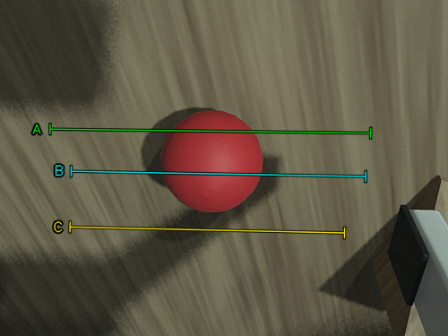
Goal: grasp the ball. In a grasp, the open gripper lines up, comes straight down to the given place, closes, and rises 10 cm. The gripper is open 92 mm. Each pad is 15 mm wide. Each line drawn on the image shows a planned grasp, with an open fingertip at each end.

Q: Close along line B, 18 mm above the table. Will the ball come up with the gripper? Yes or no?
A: Yes
